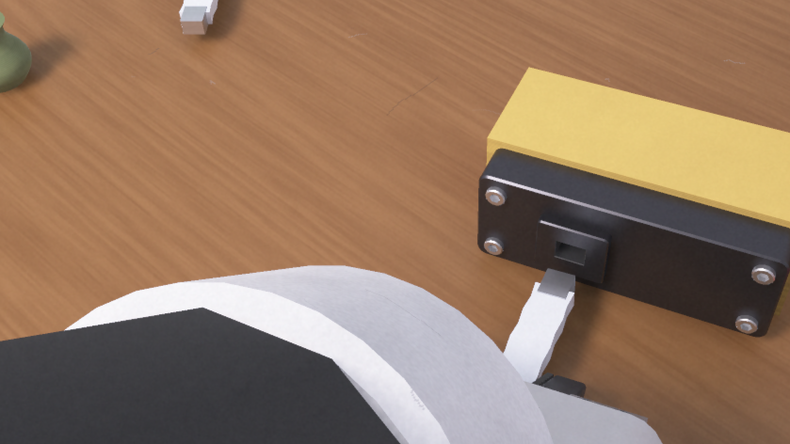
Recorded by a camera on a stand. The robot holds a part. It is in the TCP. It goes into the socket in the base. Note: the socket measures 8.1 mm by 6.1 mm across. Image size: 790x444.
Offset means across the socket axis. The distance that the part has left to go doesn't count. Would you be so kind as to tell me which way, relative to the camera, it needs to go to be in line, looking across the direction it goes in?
Toward the camera
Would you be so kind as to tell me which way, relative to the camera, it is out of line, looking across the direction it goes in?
Away from the camera
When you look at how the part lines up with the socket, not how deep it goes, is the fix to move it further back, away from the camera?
No
